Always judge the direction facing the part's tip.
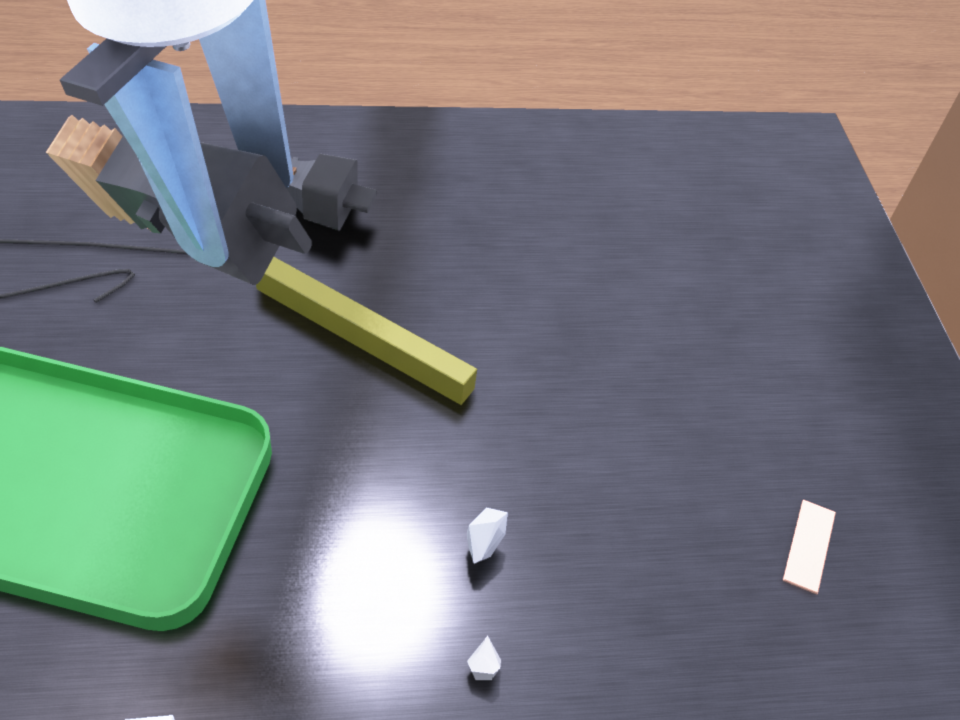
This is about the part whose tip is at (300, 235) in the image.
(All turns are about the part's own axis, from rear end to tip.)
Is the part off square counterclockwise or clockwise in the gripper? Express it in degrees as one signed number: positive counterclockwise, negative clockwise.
17

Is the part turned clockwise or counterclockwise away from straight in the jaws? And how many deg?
Counterclockwise, 17°
